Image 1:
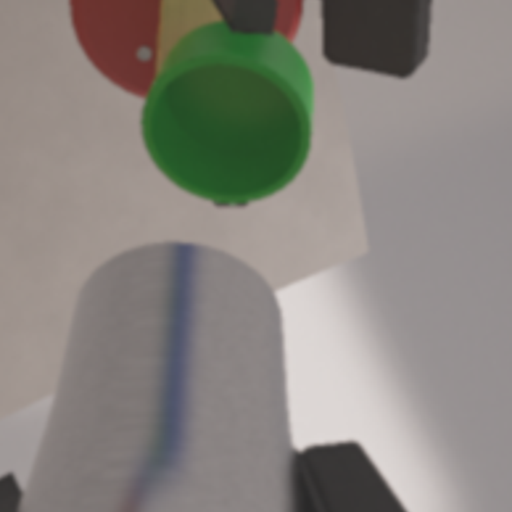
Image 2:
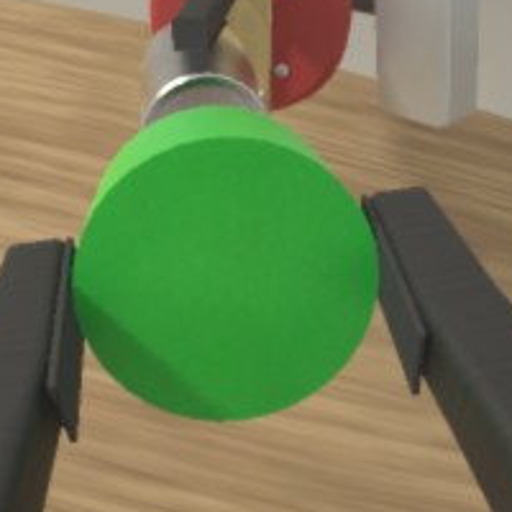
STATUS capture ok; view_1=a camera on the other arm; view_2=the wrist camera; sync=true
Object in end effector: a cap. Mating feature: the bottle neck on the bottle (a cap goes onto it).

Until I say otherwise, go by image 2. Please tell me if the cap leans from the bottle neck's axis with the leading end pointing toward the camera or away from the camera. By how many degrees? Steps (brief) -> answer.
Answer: Leading end at x=217, y=228
20 mm back along its center line: x=225, y=275
If it were straight, that would be at x=226, y=292
The difference has a component of 16.2 px toward the camera
At about 6.56 px/mm, that's 16.2 / 6.56 = 2.5 mm
Its tail end leans asin(2.5 / 20) = 7° that way, so its leading end points away from the camera
Final answer: away, 7 degrees
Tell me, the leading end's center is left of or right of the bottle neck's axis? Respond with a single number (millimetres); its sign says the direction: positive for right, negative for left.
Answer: -0.7
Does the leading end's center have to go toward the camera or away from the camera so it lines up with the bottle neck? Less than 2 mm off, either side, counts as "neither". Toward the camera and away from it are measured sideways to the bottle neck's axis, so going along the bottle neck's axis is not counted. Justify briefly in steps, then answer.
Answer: Image 2: leading end at x=217, y=228, bottle neck at x=206, y=138
Image 1: leading end at x=225, y=133, bottle neck at x=178, y=324
Let g be the gap along the axis, d the offset away from image 2's camera, and s the offset to the right in image 2
s ≈ -0.7 mm
In image 2 it looks 14.3 mm out along the axis: 0.31 g + 0.95 d + 0.01 s = 14.3
In image 1 it looks 44.9 mm out along the axis: 0.66 g + 0.02 d + 0.75 s = 44.9
Solving: g = 69.1 mm, d = -7.5 mm
Final answer: away
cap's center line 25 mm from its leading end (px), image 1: x=236, y=90
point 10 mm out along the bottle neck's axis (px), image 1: x=181, y=285
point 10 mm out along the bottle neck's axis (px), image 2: x=208, y=151
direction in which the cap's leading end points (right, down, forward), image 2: [0.00, -0.34, 0.94]
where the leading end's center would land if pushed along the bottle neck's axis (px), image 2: x=199, y=109
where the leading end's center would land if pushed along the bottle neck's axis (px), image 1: x=226, y=333
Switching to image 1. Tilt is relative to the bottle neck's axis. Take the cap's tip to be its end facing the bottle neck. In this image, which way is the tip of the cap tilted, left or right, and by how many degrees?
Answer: Left, 7 degrees
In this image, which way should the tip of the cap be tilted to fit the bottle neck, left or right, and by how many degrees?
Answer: Right, 7 degrees
